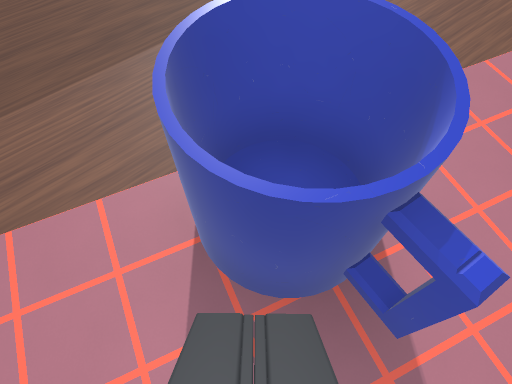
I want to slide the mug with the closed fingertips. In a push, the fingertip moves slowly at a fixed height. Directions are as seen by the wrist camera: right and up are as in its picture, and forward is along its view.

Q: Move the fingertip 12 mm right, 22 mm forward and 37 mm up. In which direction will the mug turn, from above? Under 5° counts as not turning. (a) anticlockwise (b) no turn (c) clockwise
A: b
